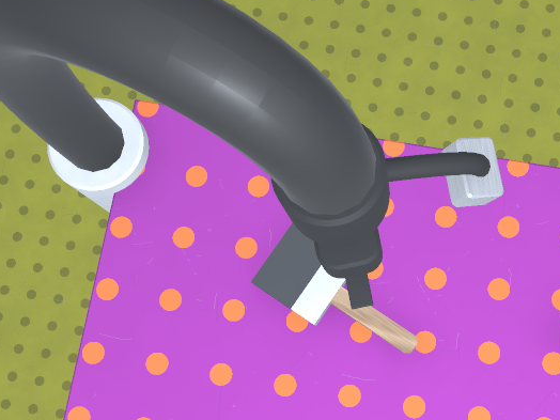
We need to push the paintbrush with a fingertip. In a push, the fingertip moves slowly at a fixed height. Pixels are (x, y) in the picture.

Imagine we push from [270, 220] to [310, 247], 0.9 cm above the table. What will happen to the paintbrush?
It slides, and turns clockwise by about 10° (seen from above).
